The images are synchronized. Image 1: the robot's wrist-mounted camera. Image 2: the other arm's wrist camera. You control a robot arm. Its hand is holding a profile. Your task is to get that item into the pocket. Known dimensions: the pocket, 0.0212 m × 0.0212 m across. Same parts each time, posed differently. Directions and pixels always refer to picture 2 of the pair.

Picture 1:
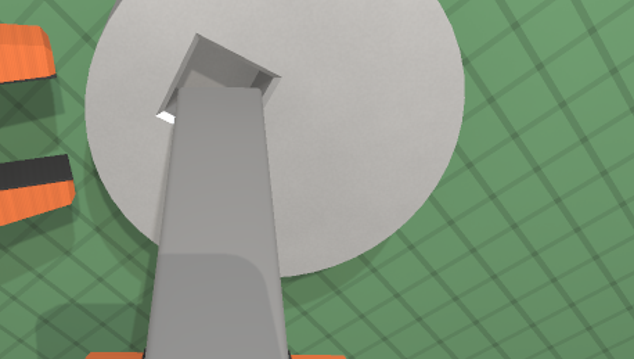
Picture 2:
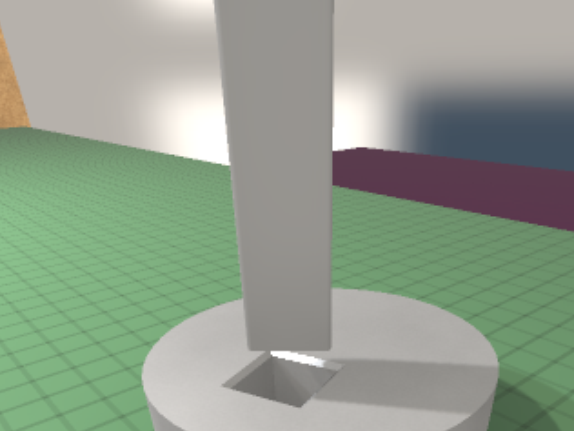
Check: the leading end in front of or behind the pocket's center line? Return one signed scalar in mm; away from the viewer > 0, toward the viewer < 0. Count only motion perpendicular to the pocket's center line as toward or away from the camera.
0.3
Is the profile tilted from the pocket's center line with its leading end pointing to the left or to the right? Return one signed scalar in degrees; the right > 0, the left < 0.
-1

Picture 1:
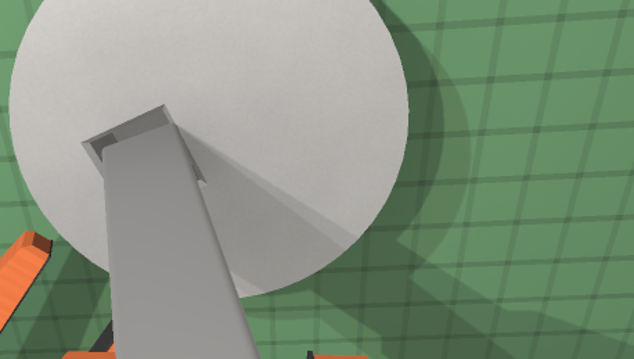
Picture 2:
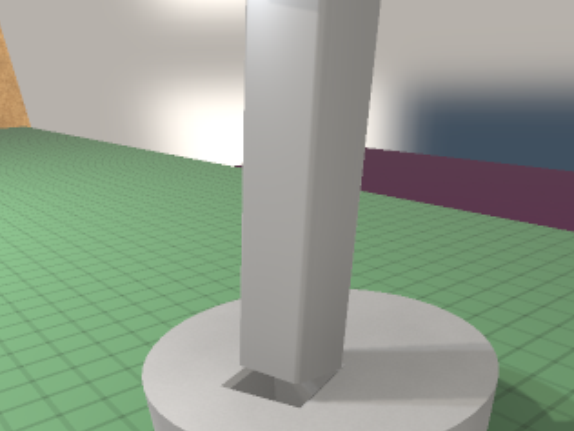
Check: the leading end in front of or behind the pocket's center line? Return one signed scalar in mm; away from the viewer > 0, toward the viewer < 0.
0.4
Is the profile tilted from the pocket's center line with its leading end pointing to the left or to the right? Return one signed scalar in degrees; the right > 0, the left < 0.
-7

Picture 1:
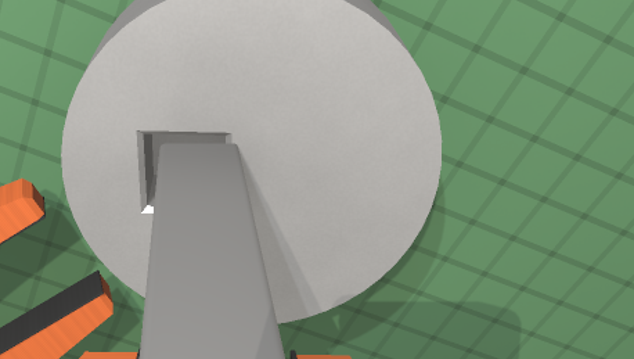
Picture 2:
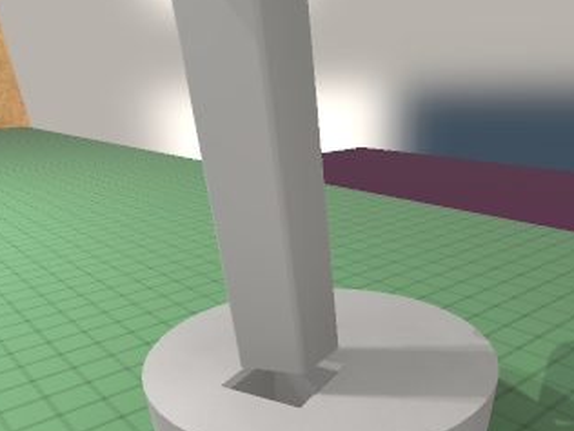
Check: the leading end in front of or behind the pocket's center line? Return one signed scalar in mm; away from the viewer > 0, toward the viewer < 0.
3.5
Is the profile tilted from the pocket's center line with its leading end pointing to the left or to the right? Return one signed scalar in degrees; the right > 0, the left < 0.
4

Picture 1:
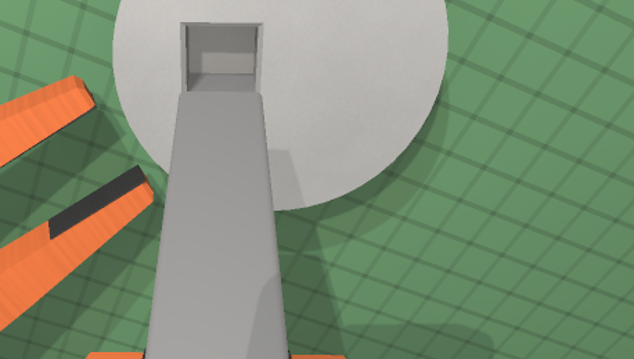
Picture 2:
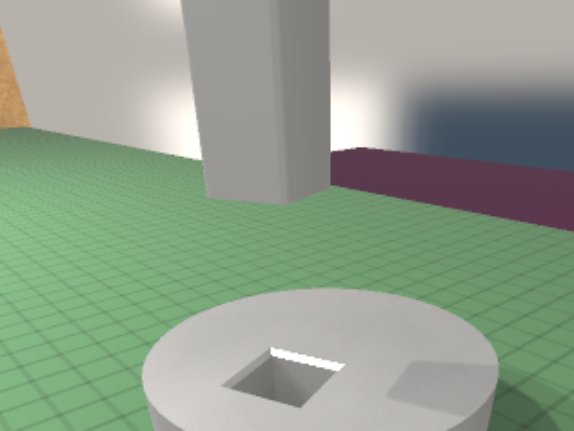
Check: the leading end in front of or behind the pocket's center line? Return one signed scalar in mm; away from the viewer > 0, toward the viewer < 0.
0.1
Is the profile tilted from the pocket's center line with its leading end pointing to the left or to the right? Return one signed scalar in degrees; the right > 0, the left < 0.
0

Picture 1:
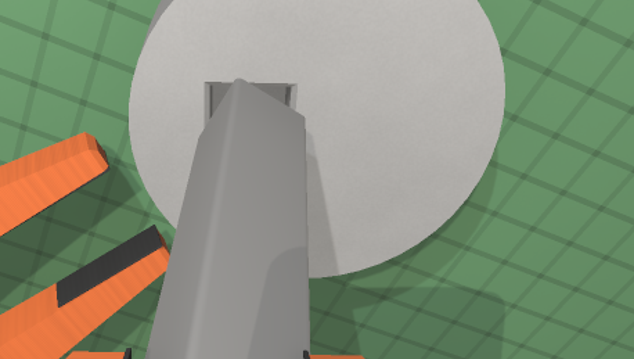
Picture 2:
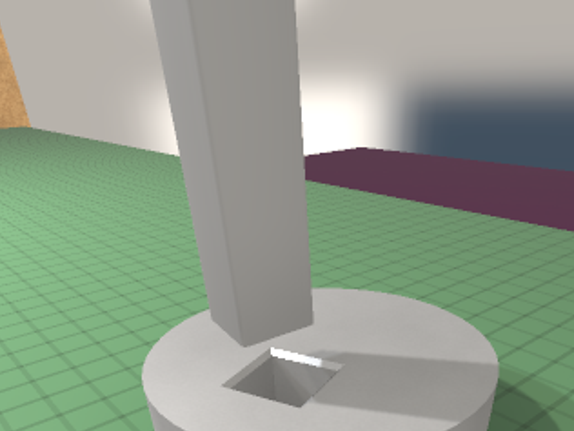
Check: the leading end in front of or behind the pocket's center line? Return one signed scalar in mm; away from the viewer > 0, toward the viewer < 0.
3.4
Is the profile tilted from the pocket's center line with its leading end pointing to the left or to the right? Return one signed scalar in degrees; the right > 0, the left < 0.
2

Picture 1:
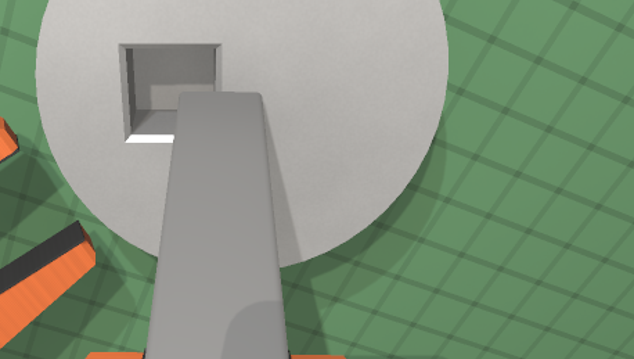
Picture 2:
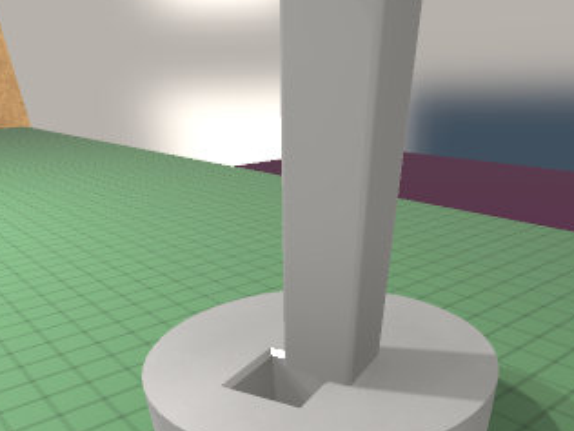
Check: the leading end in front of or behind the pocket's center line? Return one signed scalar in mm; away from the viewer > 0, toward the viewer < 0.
6.0
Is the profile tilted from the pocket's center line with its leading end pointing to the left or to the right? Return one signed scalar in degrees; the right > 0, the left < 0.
-3
